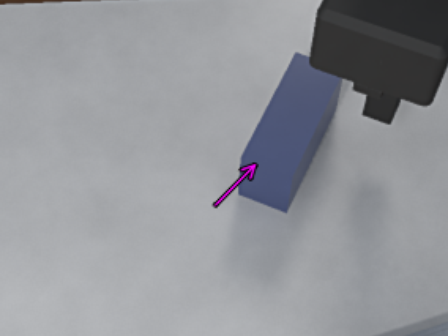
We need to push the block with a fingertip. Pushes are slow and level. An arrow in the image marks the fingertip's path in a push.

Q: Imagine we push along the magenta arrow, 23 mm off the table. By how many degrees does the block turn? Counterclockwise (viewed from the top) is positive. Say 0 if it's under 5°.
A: 0
